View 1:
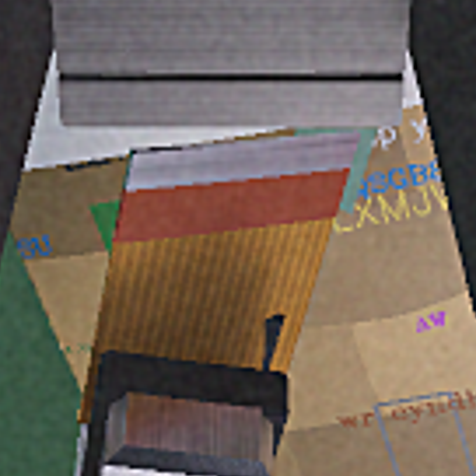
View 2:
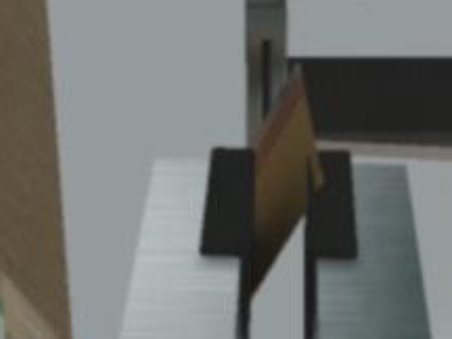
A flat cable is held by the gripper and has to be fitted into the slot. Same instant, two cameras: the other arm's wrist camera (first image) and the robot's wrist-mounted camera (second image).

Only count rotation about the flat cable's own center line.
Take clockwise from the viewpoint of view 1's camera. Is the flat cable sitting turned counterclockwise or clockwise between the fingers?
Counterclockwise

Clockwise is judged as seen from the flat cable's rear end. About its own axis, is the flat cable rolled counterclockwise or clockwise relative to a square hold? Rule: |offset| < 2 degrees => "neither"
Clockwise
